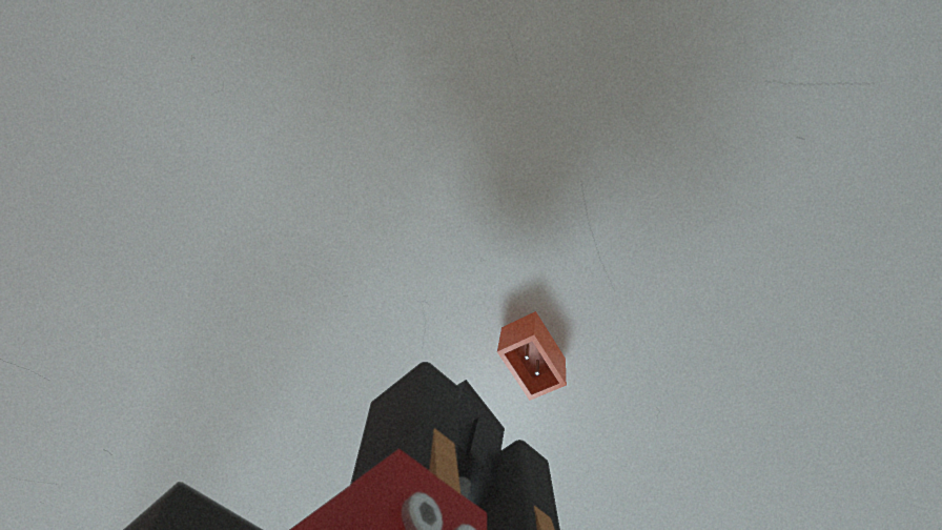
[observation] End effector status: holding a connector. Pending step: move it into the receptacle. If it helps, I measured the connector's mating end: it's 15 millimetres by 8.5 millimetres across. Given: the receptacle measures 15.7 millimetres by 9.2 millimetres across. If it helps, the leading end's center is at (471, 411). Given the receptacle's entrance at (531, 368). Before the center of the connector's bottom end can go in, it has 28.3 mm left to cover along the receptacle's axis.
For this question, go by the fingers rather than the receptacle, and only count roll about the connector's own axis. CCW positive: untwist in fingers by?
+5°
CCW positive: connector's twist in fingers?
-5°
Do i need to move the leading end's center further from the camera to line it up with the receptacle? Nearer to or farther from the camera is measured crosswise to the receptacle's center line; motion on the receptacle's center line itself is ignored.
yes
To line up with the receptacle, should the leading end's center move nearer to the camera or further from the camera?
further
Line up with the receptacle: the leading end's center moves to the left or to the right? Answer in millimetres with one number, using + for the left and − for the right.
-13.7
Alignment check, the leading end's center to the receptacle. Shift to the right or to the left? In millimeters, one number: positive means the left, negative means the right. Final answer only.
-13.7
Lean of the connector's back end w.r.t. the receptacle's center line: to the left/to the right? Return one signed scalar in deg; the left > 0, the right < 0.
1
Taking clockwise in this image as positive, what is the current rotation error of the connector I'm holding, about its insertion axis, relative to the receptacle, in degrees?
-6°
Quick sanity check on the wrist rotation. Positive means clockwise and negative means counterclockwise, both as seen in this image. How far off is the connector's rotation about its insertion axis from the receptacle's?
-6°
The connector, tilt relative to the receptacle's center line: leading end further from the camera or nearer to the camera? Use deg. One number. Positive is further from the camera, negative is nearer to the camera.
6
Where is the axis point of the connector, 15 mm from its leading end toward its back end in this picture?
(459, 452)
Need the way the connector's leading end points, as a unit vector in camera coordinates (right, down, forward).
[0.16, -0.28, 0.95]
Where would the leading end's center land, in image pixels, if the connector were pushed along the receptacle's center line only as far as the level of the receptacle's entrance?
(485, 347)
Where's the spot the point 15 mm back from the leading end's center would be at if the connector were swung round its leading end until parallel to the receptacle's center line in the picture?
(460, 458)
